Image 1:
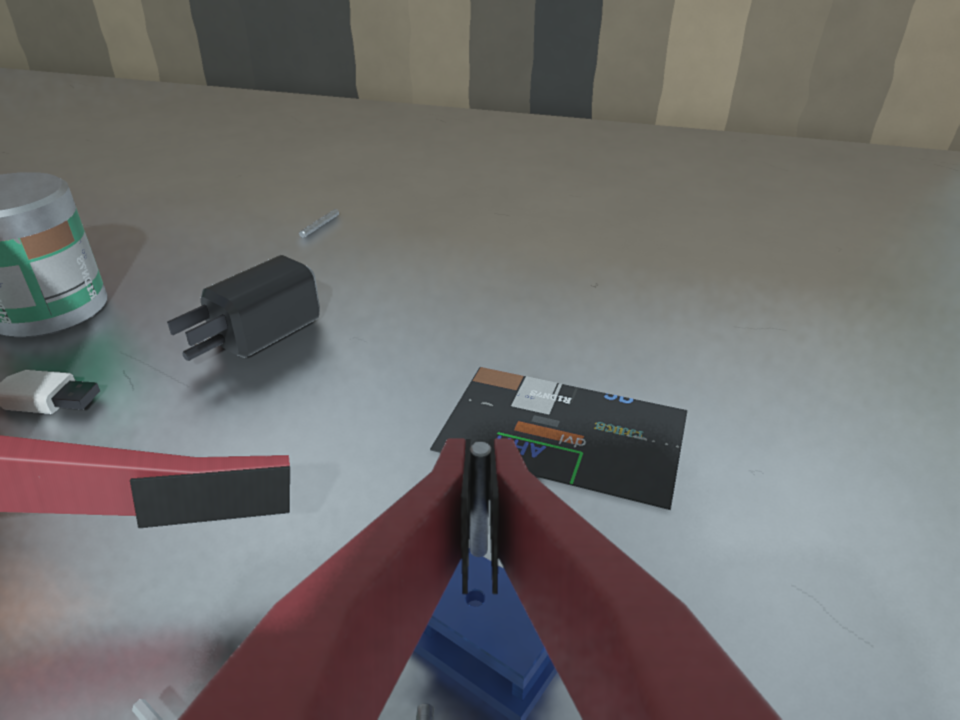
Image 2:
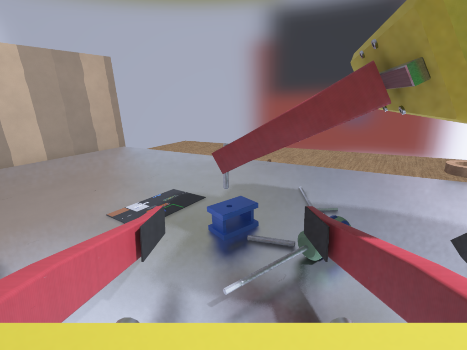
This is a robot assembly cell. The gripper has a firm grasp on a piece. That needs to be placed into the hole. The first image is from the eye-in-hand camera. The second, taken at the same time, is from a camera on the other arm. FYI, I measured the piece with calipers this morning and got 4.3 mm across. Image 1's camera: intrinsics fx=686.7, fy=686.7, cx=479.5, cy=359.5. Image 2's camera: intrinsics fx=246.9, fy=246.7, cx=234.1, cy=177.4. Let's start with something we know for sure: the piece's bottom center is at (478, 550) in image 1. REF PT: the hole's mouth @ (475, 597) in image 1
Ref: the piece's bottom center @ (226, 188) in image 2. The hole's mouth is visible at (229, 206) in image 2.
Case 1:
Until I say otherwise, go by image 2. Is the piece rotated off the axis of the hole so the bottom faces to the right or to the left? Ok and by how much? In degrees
3° left

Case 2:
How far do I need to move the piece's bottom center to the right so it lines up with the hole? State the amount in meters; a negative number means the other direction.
+0.0021

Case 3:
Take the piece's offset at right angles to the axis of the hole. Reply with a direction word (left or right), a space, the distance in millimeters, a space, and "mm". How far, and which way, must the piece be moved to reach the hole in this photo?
right 2.1 mm

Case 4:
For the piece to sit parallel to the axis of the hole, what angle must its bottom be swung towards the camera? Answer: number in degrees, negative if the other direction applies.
+1

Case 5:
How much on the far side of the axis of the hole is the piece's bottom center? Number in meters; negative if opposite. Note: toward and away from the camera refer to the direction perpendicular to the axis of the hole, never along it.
+0.0017

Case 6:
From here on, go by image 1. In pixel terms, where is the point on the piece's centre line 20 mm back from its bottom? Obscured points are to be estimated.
(479, 496)

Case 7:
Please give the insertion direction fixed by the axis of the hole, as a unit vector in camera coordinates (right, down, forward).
[0.00, 0.82, 0.58]

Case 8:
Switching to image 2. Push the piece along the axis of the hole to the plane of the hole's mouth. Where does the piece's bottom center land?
(226, 205)

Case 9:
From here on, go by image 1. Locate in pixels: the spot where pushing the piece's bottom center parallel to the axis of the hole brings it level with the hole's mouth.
(478, 589)
